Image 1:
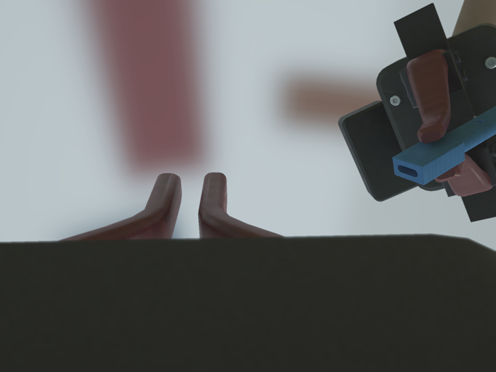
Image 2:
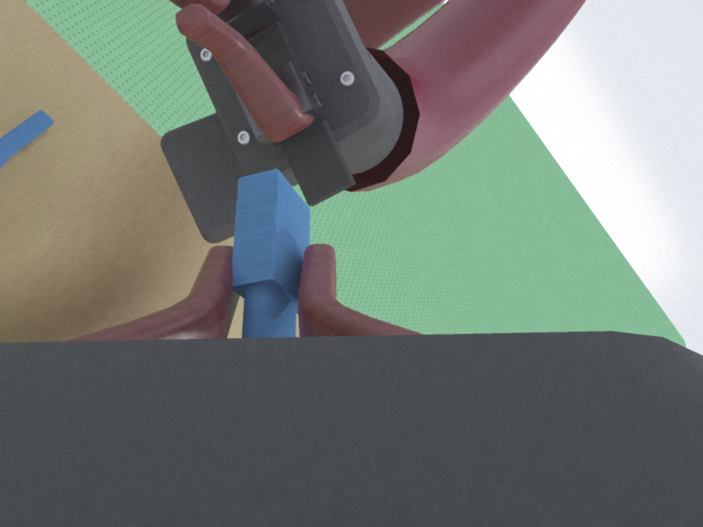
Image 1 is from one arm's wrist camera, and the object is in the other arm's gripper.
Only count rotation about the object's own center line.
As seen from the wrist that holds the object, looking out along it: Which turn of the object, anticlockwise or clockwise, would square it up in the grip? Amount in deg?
Clockwise, 20°

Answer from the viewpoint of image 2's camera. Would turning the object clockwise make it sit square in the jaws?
Yes

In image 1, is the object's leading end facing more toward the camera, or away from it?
Toward
